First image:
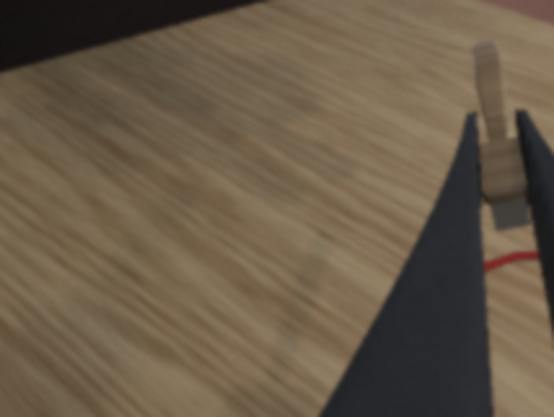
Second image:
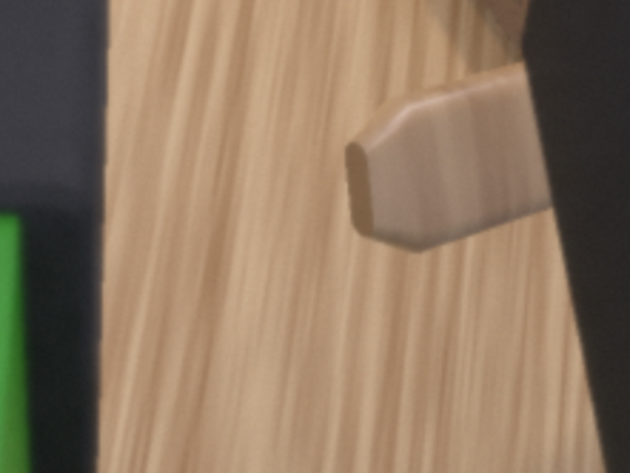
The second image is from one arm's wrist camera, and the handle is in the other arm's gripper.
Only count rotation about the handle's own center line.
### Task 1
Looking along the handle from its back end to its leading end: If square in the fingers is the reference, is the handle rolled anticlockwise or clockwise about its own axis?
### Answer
Anticlockwise

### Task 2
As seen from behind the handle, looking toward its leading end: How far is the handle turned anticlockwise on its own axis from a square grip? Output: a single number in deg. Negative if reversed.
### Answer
8.6

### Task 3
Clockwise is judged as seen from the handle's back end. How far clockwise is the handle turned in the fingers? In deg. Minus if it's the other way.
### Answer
-8.6
